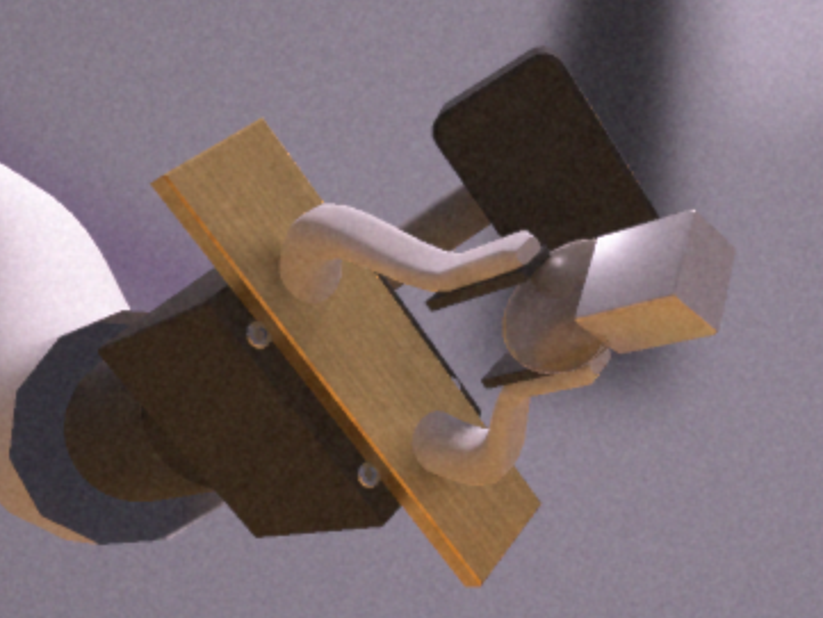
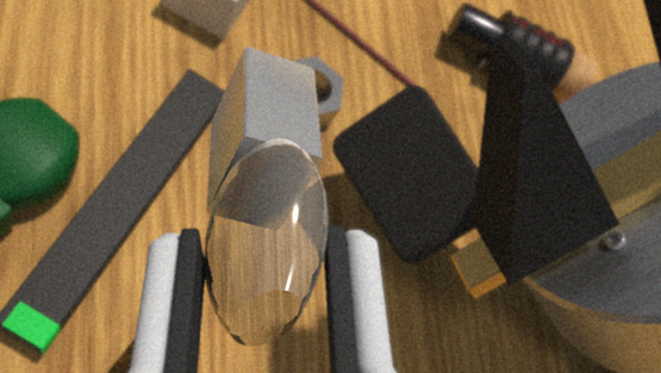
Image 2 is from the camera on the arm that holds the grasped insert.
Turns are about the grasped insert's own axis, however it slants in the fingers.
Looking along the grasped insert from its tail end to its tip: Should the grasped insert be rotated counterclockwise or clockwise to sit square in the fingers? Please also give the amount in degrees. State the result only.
24° counterclockwise
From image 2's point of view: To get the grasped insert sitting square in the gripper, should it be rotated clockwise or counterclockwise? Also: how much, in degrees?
24° counterclockwise
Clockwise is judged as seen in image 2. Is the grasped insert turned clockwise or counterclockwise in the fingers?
Clockwise
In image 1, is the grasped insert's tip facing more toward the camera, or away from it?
Toward
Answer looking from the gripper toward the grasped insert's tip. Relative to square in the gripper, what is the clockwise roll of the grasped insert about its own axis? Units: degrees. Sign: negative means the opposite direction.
24
